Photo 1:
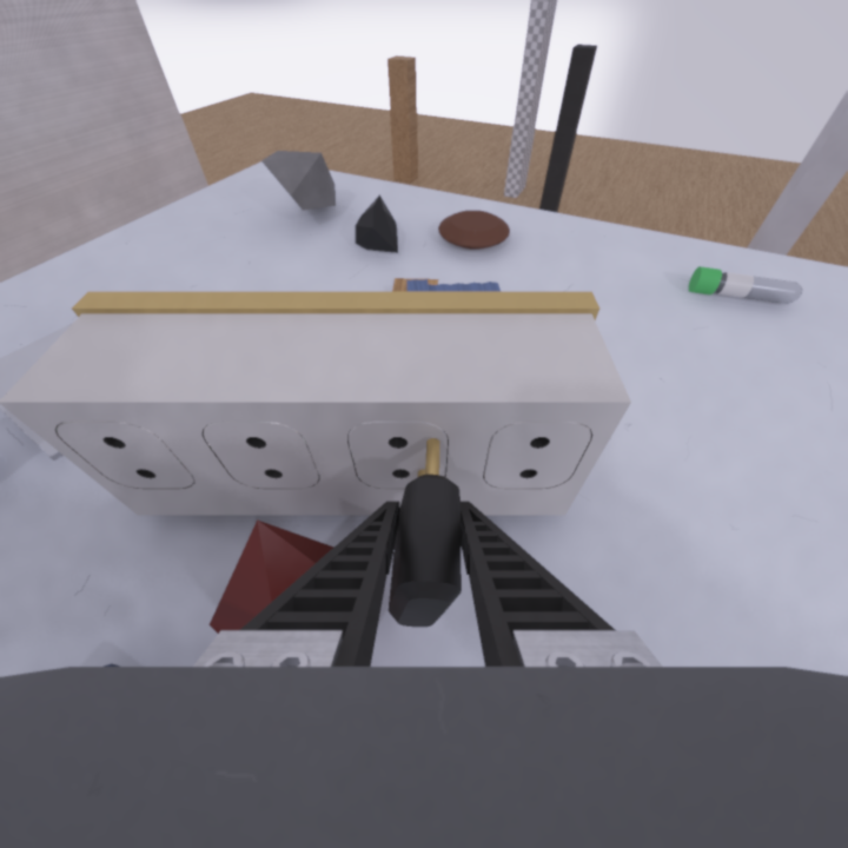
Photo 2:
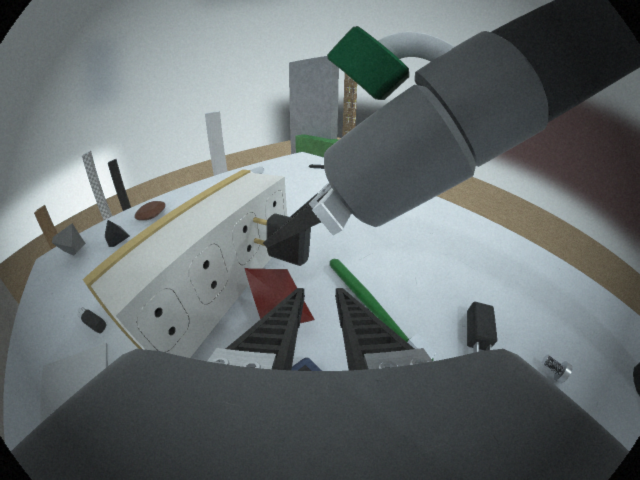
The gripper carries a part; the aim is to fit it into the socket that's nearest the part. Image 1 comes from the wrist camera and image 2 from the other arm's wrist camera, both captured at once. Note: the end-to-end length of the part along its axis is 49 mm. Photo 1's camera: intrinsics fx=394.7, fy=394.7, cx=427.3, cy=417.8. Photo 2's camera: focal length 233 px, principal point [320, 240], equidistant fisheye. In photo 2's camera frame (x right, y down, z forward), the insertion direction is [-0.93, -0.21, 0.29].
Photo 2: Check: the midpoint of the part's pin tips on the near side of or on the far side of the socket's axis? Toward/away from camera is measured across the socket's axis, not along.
far side

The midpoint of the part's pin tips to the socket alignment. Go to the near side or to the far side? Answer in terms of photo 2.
near side

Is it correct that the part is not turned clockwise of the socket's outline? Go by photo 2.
No

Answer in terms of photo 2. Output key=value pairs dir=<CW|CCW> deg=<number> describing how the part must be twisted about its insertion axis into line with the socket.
dir=CCW deg=10

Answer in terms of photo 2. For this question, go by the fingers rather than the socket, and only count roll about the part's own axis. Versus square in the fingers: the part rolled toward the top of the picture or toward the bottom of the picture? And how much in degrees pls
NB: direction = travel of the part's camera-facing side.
10 degrees up
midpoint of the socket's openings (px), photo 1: [399, 459]
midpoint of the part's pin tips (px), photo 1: [428, 457]
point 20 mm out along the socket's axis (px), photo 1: [396, 512]
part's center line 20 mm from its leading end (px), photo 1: [425, 511]
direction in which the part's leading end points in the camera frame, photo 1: [0.04, -0.77, 0.63]
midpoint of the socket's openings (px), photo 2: [247, 239]
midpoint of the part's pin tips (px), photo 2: [254, 230]
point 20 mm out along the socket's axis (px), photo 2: [267, 244]
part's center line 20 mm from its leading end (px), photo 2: [274, 235]
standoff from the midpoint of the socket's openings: 1.1 mm
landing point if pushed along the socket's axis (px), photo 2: [253, 229]
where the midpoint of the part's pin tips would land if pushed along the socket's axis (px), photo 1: [428, 454]
